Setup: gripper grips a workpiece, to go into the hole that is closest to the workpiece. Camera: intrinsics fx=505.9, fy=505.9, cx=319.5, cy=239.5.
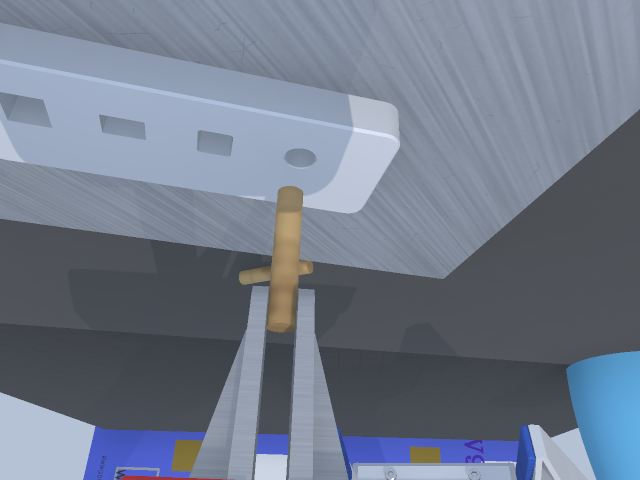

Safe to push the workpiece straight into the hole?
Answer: No. Shift the workpiece 1.5 mm right and 2.5 mm towards the camera. Then guide it straight in.
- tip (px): (290, 193)
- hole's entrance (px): (300, 158)
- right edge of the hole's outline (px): (315, 160)
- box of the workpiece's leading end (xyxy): [277, 185, 303, 200]
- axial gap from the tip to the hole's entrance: 6.8 mm
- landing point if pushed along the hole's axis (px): (292, 165)
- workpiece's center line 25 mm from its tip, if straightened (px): (282, 310)
